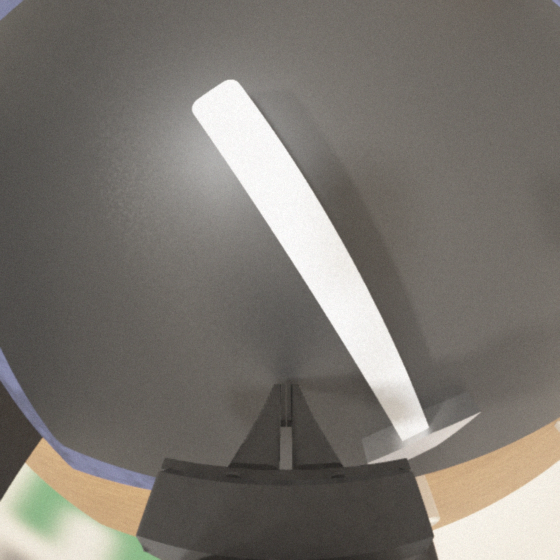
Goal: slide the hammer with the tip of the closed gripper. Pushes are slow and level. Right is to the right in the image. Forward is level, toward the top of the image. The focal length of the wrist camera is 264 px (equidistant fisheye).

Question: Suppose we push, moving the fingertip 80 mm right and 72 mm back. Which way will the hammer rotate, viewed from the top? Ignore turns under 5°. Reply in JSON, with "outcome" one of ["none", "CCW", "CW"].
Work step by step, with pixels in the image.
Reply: The push goes from [286, 387] to [395, 450].
In the image, it goes mostly right.
The center of mass is at [407, 425]. Projected to the push's height, it's at [405, 419].
The push's line passes below the center of mass.
Pushing right, below the center of mass, turns it counterclockwise.
Answer: {"outcome": "CCW"}
